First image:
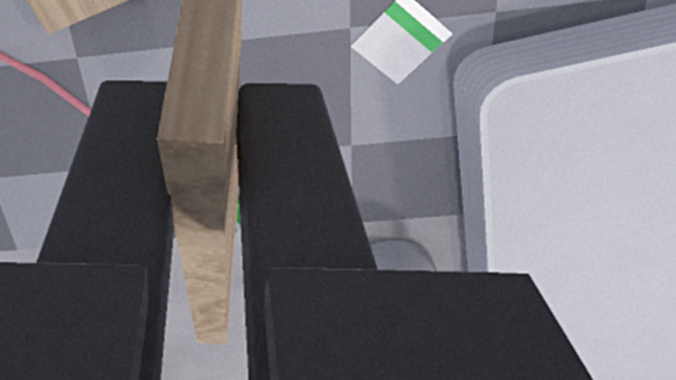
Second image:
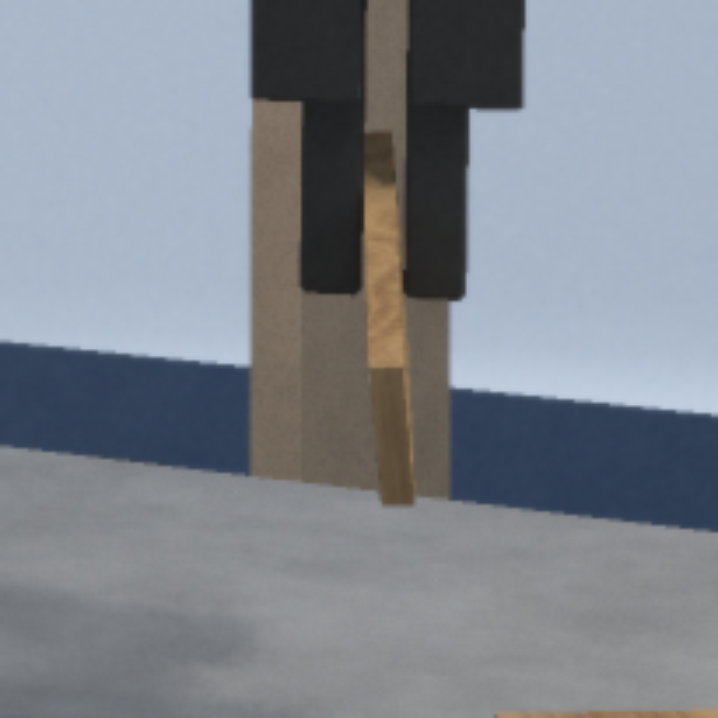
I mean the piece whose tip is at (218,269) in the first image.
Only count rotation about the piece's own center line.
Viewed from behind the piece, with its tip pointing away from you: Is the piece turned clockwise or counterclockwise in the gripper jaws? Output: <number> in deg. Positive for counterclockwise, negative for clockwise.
-5
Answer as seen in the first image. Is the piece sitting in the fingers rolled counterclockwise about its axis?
no
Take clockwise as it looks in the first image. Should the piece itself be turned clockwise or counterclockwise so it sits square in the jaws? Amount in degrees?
5 deg counterclockwise
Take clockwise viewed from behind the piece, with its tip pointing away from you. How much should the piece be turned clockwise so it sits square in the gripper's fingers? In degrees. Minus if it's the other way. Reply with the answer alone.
-5
